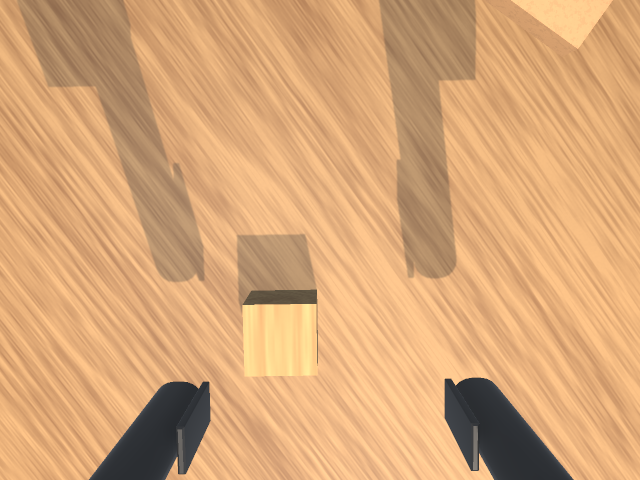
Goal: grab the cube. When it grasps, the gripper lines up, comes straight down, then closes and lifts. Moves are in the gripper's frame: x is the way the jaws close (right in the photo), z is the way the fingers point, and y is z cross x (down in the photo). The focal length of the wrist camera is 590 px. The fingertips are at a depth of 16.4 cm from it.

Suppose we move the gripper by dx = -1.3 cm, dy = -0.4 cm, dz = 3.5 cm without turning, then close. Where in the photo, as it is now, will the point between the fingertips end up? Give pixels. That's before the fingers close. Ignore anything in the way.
(286, 347)

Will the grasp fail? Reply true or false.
false

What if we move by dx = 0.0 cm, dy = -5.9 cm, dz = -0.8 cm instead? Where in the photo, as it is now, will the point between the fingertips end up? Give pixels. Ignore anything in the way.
(323, 185)
